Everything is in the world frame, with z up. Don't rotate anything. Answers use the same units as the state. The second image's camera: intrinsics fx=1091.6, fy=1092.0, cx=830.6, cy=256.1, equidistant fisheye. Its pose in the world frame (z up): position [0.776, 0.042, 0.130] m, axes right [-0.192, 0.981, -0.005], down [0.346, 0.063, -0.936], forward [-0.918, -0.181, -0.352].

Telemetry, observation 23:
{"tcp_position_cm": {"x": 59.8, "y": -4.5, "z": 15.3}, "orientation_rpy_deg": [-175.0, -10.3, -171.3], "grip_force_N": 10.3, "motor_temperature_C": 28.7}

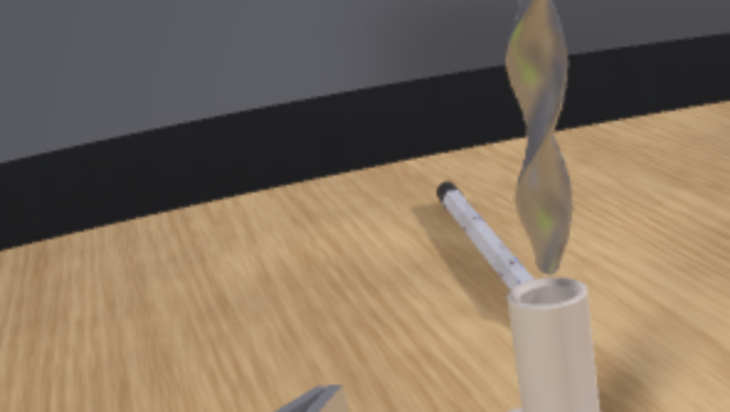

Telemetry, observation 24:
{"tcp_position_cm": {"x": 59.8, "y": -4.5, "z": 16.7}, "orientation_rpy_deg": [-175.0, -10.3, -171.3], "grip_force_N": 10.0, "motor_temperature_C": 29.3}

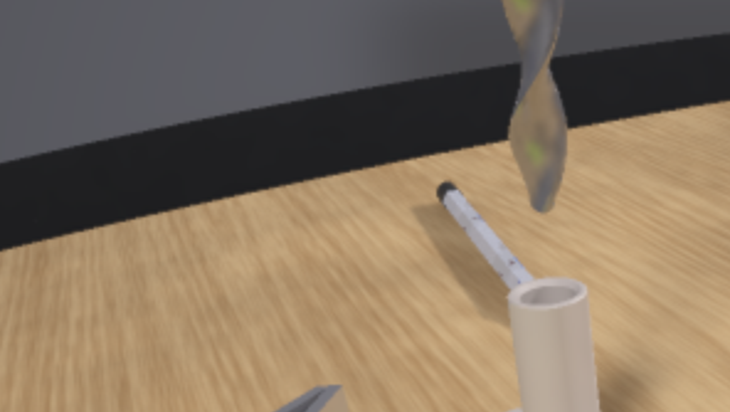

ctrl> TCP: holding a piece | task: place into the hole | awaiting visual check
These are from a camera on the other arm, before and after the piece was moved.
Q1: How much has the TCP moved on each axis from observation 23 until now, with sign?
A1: {"x": 0.0, "y": 0.0, "z": 1.4}
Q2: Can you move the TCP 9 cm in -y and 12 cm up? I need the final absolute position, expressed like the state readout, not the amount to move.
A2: {"x": 59.8, "y": -13.5, "z": 28.7}
